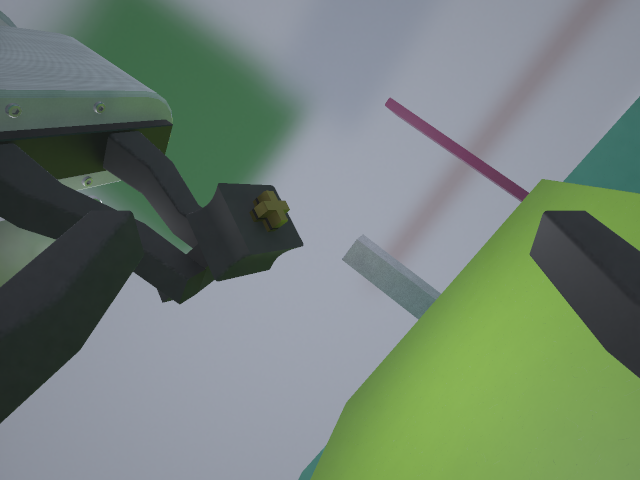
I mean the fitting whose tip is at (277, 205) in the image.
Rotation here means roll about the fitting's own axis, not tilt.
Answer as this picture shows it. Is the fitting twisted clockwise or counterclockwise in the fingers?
clockwise
